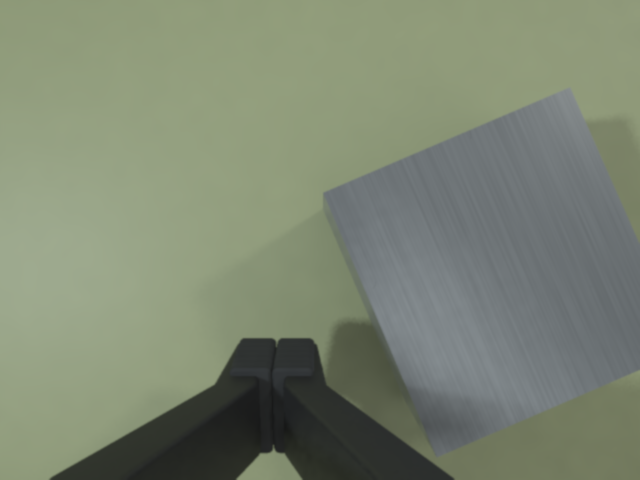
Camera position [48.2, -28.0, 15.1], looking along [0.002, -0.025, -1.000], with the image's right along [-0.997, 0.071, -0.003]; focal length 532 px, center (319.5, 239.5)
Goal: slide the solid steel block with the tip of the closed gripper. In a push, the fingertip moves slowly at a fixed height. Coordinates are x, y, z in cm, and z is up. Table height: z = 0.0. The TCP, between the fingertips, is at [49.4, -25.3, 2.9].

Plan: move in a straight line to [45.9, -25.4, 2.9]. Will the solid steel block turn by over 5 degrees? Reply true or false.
true
